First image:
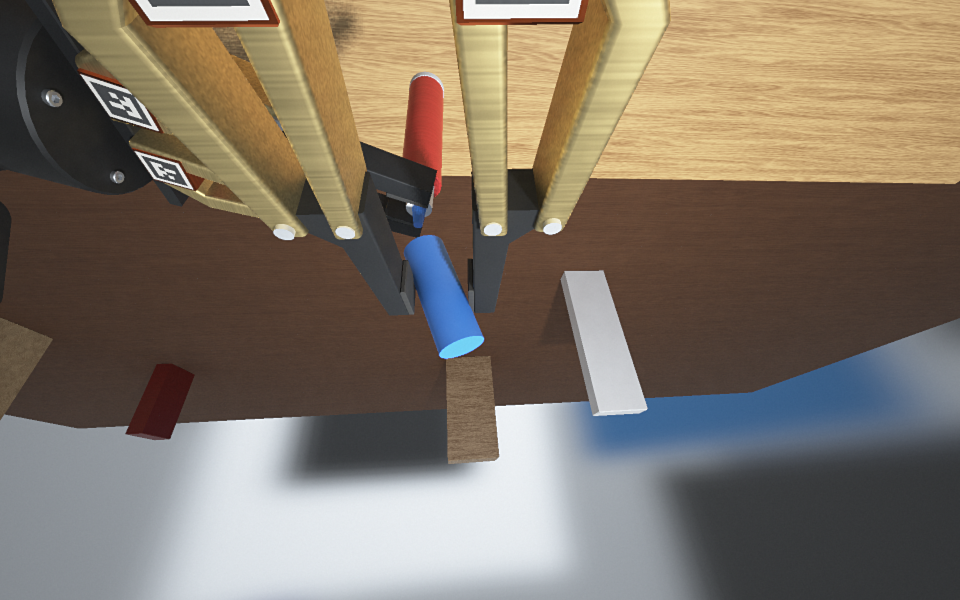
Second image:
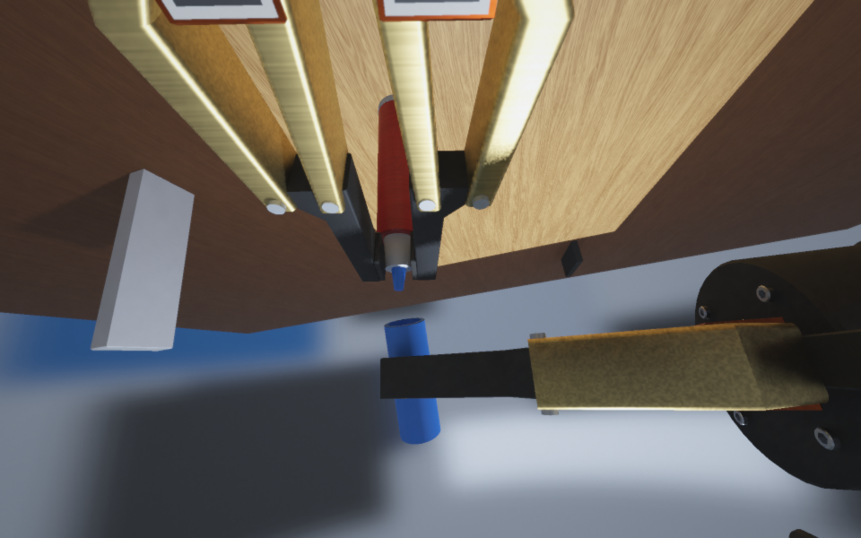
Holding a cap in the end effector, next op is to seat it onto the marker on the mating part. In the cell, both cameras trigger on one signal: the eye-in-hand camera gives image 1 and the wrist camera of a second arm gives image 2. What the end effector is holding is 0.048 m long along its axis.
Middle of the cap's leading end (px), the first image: [423, 248]
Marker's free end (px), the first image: [418, 225]
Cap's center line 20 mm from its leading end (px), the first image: [438, 285]
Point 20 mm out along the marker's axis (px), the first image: [415, 262]
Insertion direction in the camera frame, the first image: [-0.03, -0.89, 0.45]
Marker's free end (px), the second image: [398, 289]
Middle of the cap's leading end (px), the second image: [404, 321]
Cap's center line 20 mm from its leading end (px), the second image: [411, 367]
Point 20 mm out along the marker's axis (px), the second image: [399, 336]
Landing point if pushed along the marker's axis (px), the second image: [403, 291]
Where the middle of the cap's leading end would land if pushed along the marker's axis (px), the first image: [424, 223]
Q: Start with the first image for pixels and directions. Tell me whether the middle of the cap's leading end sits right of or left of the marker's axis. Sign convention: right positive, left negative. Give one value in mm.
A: 3.1
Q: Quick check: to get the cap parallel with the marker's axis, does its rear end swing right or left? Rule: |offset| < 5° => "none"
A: Left
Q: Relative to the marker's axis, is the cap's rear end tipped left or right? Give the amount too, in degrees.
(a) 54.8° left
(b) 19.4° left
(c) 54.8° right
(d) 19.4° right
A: d
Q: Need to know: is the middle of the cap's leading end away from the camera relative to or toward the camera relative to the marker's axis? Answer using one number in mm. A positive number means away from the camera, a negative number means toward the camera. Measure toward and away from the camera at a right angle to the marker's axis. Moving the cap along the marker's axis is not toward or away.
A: -1.5
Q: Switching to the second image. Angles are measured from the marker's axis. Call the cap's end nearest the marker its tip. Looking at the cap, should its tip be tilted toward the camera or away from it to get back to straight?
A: away
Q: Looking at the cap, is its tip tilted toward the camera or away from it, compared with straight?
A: toward
